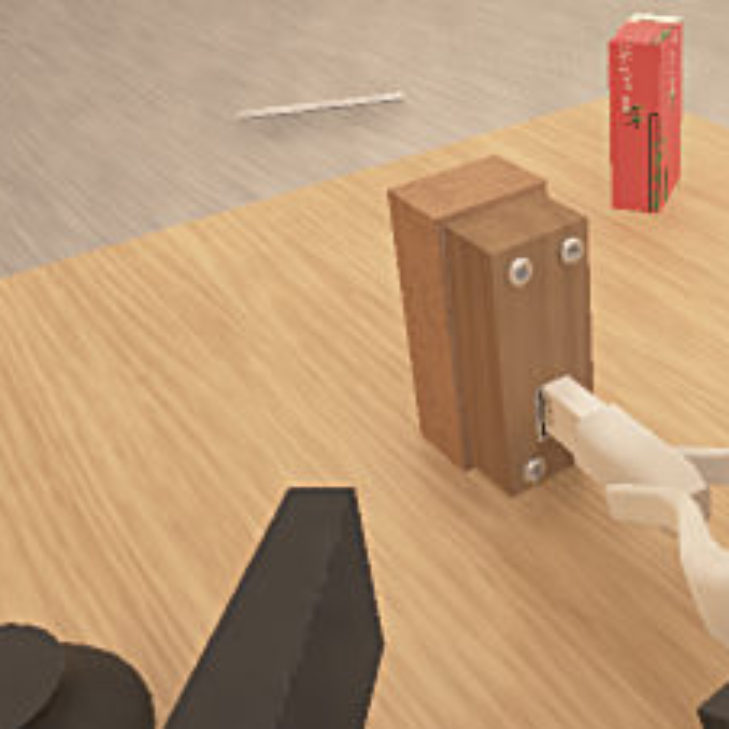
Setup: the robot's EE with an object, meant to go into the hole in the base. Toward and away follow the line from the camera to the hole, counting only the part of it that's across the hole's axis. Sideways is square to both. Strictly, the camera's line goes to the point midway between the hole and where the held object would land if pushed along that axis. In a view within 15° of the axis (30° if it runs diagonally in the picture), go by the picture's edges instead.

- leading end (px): (555, 401)
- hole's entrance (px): (553, 408)
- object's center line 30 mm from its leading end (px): (640, 471)
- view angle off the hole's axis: 49°
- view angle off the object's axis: 48°
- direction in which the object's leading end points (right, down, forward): [-0.62, -0.39, 0.68]
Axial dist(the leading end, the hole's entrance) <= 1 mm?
yes
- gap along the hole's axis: 0.3 mm
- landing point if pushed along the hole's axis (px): (554, 401)
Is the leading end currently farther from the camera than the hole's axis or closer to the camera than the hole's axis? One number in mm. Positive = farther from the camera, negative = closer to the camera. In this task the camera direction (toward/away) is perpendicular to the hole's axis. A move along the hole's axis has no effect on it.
-1.2
